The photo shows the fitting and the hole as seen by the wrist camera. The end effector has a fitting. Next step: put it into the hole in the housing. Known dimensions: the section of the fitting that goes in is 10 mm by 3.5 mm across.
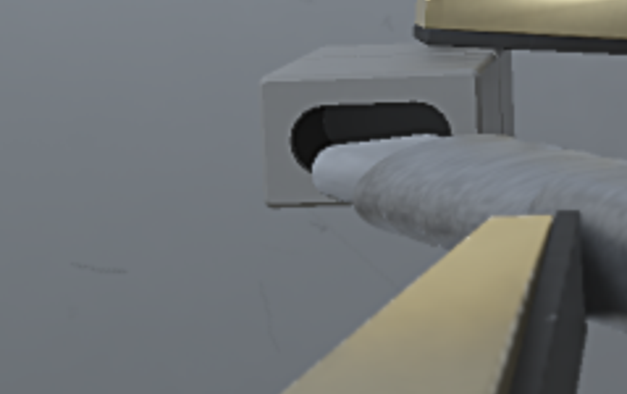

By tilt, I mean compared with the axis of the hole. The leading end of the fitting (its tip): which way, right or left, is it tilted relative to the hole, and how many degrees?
Left, 34.5°
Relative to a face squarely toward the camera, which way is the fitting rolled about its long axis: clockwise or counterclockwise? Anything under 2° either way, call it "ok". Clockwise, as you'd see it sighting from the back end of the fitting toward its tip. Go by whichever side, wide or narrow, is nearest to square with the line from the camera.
Counterclockwise
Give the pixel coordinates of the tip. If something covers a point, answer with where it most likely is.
(378, 164)
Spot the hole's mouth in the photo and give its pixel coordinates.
(371, 139)
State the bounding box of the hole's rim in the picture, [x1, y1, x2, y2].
[293, 104, 448, 173]
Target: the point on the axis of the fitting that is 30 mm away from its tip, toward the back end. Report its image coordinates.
(613, 224)
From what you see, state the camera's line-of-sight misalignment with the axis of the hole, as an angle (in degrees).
12.4°
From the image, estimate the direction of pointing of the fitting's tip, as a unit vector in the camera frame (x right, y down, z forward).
[-0.58, -0.02, 0.81]
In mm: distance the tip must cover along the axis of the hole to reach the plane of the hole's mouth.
Hard to tell when looking along the axis: roughly 1 to 17 mm. A look from the side would help.
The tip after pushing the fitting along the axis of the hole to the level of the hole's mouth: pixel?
(403, 141)
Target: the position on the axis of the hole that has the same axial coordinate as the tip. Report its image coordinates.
(343, 162)
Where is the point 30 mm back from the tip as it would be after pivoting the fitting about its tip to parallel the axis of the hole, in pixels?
(284, 252)
